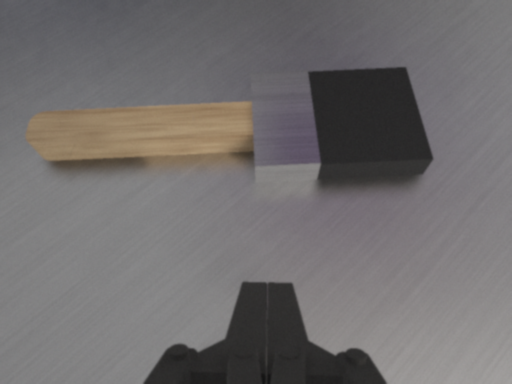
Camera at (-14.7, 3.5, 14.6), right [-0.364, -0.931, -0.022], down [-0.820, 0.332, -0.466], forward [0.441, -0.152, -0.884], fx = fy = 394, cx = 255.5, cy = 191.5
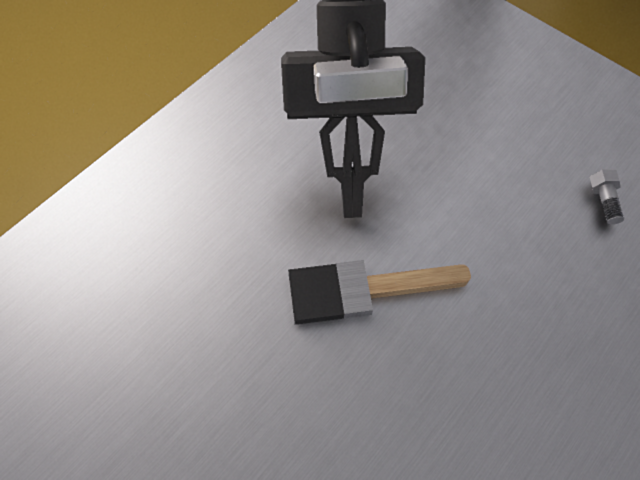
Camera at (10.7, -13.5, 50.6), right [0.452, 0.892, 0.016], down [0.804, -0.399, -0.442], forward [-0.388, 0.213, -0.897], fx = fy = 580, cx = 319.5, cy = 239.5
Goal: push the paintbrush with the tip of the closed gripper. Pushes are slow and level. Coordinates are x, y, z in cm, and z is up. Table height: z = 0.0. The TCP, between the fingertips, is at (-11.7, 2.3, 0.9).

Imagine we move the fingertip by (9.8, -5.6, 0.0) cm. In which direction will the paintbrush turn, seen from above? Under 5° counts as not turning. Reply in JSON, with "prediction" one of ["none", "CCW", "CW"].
{"prediction": "CCW"}

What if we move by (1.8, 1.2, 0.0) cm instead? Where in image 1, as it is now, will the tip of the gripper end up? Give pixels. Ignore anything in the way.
(217, 260)
